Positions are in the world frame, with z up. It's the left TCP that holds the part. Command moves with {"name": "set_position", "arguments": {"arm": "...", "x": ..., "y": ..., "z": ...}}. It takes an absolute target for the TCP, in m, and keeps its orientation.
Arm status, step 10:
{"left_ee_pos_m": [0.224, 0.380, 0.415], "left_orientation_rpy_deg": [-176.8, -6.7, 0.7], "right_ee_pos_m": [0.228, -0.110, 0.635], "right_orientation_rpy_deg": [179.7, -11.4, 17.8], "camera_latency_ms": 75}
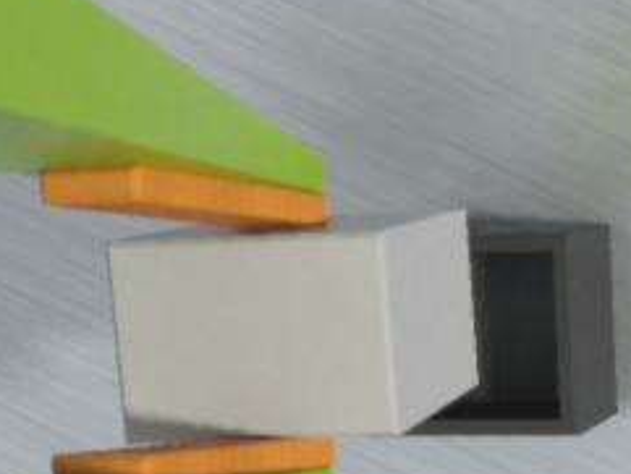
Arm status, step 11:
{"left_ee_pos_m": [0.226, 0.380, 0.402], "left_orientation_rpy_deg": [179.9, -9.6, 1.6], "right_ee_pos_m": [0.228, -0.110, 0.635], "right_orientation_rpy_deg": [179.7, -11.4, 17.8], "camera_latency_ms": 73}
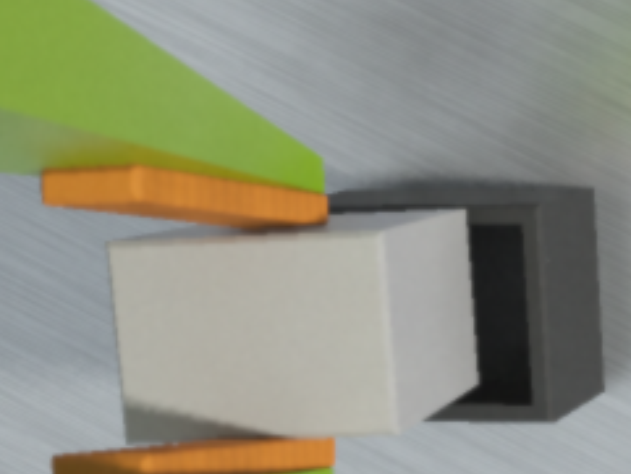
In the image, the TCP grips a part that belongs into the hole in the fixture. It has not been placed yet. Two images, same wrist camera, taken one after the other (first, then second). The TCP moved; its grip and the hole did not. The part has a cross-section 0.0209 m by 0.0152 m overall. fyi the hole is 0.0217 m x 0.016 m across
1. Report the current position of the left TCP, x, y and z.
[0.226, 0.380, 0.402]
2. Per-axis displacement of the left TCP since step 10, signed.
[0.002, 0.000, -0.013]
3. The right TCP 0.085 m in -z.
{"name": "set_position", "arguments": {"arm": "right", "x": 0.228, "y": -0.110, "z": 0.550}}
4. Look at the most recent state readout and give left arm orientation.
[179.9, -9.6, 1.6]
